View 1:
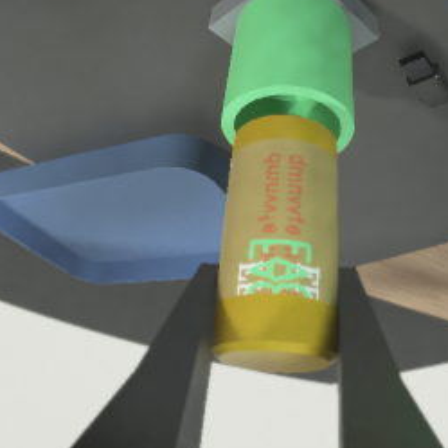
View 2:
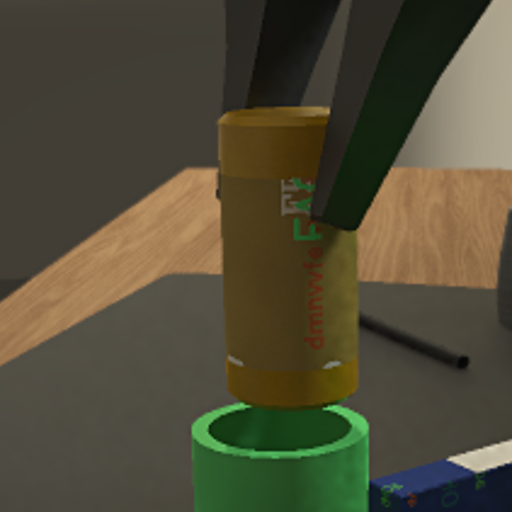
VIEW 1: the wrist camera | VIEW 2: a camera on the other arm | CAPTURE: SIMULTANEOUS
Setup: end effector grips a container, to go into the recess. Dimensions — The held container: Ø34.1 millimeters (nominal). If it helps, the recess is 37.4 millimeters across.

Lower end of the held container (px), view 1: (285,141)
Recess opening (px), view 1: (287,129)
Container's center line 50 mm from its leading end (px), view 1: (277,285)
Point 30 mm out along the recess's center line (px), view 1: (283,205)
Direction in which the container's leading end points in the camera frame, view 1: [0.02, -0.82, 0.57]
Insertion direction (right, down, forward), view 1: [0.02, -0.82, 0.57]
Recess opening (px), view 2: (279,426)
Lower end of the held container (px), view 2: (292,392)
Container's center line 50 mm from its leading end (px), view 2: (288,201)
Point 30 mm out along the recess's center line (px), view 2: (277,314)
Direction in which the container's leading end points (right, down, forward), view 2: [0.03, 0.94, 0.34]
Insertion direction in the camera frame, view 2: [0.03, 0.94, 0.34]
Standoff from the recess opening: 8 mm
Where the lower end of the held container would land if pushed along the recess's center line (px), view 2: (293,423)
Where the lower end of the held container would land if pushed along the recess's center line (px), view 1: (286,121)

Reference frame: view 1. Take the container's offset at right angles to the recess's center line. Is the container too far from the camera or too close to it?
Too close to the camera, by 4 mm.

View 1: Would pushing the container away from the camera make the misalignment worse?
No
